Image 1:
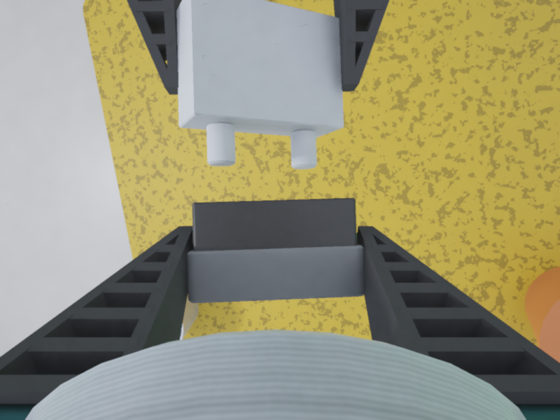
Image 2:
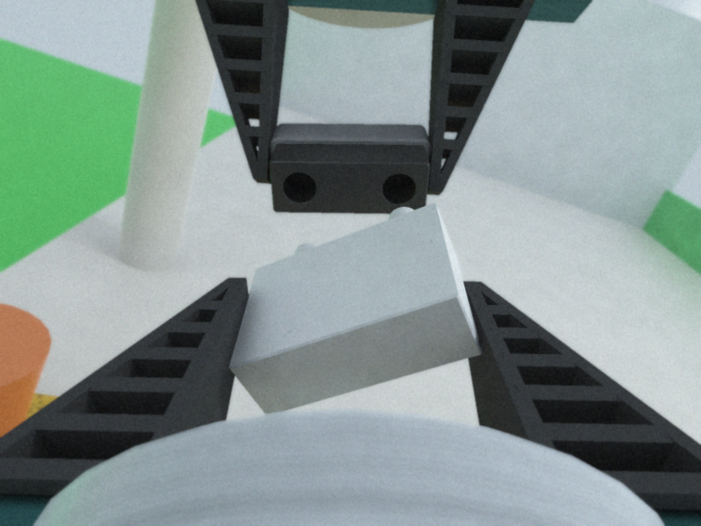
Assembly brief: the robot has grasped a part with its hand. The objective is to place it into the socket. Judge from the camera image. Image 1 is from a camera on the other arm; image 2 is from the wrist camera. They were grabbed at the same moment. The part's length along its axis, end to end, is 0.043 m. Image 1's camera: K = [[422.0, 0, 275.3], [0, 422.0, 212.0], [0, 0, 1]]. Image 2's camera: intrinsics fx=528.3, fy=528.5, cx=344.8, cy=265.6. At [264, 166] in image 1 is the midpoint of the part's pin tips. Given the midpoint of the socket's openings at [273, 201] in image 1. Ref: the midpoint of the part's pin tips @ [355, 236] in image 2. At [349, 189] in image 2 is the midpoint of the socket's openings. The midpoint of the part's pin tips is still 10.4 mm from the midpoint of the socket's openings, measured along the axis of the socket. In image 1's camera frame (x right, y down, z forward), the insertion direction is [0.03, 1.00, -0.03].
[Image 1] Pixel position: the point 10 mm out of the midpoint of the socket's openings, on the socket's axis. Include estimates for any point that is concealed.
[272, 163]

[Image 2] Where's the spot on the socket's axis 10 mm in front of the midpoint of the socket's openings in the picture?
[348, 207]

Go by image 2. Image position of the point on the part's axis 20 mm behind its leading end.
[354, 285]

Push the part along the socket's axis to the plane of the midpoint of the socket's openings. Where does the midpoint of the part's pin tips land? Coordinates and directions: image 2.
[355, 216]

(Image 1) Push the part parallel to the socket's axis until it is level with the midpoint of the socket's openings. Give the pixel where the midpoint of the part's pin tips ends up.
[266, 203]

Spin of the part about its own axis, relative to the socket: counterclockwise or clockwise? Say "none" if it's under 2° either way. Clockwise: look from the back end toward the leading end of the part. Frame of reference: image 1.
Counterclockwise

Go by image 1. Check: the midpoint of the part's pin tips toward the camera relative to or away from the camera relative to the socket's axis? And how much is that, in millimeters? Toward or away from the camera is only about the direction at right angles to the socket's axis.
7.9 mm away

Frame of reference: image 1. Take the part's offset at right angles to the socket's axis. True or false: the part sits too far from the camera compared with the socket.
True

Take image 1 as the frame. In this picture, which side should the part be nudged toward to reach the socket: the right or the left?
It should be nudged toward the right.

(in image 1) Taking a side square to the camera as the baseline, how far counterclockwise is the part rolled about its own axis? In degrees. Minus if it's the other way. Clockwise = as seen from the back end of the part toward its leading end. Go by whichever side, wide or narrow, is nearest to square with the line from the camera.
26

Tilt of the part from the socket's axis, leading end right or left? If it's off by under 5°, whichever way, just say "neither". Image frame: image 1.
neither

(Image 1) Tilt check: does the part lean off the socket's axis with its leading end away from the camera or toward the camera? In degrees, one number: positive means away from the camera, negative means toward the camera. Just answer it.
0

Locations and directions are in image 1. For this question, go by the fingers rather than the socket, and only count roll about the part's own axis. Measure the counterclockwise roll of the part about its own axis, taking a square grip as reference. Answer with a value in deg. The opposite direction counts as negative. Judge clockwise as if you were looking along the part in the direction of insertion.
24
